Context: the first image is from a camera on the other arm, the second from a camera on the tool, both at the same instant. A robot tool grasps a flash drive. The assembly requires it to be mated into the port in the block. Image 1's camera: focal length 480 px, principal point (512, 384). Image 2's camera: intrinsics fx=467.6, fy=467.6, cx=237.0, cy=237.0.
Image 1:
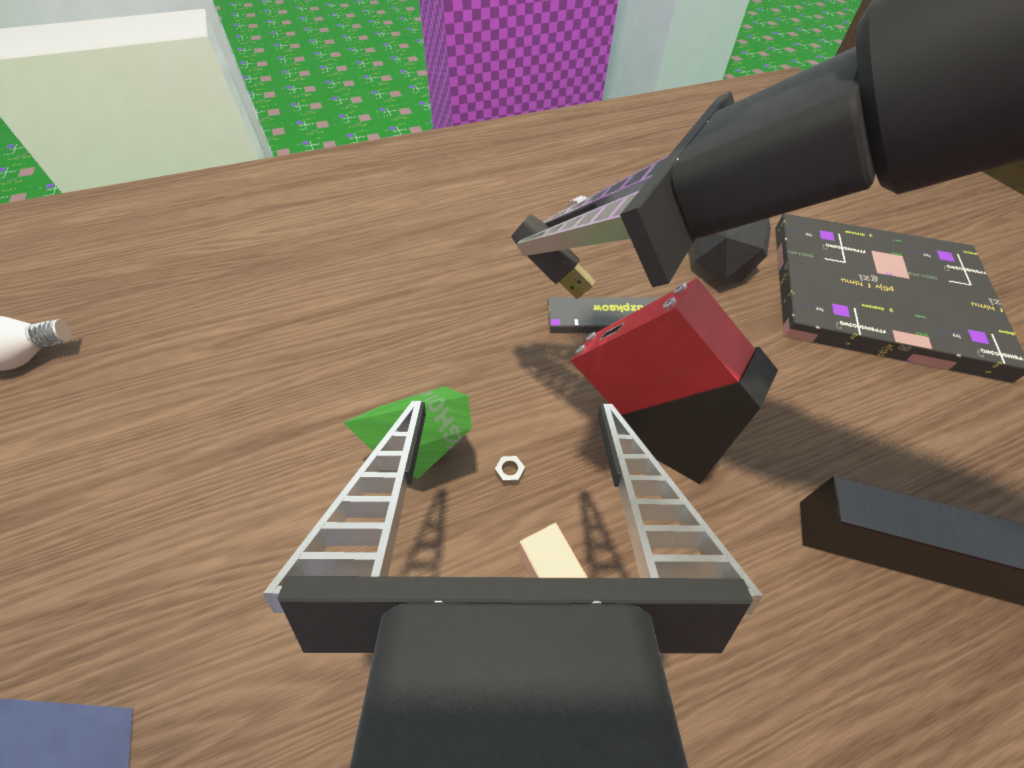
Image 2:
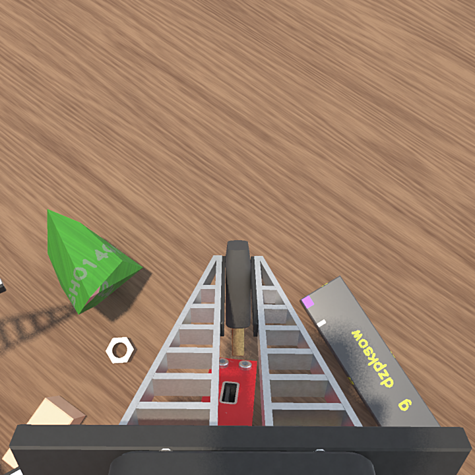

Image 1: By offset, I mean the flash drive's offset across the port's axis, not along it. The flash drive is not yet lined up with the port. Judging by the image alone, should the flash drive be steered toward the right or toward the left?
Toward the left
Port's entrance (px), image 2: (229, 392)
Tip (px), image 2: (237, 348)
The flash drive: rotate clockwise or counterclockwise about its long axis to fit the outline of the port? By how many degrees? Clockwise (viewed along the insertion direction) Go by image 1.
Clockwise, 6°
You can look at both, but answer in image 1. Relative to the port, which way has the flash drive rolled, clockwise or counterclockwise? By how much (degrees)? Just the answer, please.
Counterclockwise, 6°
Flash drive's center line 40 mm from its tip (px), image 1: (523, 227)
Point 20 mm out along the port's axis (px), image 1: (583, 299)
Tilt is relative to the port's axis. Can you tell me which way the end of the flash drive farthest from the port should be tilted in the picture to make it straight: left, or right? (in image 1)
Right
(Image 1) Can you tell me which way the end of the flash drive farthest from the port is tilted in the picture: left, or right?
Left
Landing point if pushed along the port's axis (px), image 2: (234, 396)
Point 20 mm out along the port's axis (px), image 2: (232, 349)
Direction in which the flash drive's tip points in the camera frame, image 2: [0.00, 0.96, 0.26]
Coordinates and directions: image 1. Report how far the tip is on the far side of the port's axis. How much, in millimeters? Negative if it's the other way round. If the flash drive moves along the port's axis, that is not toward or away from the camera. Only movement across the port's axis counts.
-0.3
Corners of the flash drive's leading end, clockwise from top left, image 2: (231, 341), (242, 340), (244, 356), (232, 356)
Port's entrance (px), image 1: (611, 331)
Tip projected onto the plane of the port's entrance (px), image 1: (617, 326)
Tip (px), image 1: (586, 290)
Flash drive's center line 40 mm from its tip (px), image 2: (237, 249)
